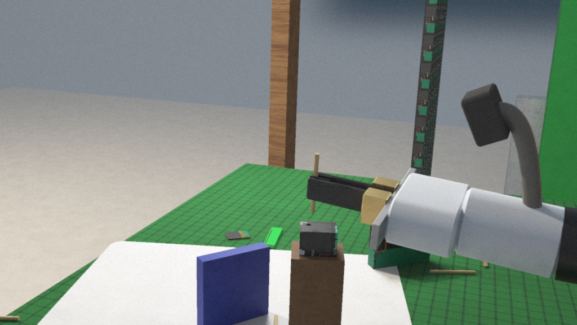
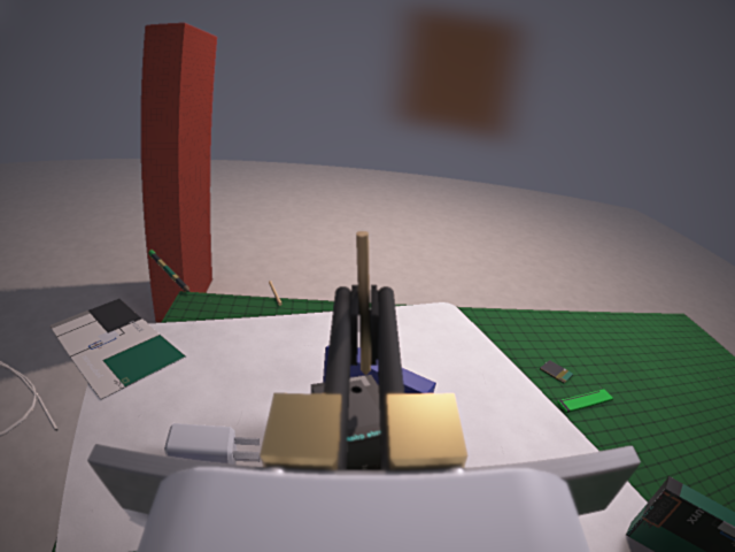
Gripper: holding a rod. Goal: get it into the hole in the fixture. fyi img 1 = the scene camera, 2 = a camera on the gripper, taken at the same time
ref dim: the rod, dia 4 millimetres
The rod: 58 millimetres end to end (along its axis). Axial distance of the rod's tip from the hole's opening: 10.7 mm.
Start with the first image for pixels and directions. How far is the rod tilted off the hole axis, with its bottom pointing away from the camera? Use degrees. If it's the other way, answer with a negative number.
9
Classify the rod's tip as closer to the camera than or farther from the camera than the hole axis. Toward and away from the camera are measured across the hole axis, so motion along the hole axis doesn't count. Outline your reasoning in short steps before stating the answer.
The first image: bottom at (312, 213), hole at (308, 224)
The second image: bottom at (365, 373), hole at (356, 389)
Let g be the gap along the axis, d the offset away from the first image's camera, and s the offset to the right in the first image
s ≈ 2.9 mm
In the first image it looks 10.5 mm out along the axis: 0.93 g + 0.36 d = 10.5
In the second image it looks 2.7 mm across the axis (right is positive): 0.91 d + 0.42 s = 2.7
Solving: g = 10.7 mm, d = 1.6 mm
Final answer: farther
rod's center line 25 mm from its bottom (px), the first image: (314, 188)
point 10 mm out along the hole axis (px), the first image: (309, 214)
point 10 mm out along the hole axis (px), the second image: (359, 370)
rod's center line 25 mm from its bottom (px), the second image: (364, 321)
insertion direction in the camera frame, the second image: [-0.11, 0.90, 0.42]
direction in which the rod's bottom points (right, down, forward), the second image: [0.02, 0.87, 0.50]
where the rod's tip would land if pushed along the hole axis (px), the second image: (362, 393)
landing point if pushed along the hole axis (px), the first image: (311, 224)
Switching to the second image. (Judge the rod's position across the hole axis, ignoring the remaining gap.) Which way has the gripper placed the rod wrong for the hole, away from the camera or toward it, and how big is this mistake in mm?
Toward the camera, 1.9 mm.
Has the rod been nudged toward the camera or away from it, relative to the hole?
Toward it
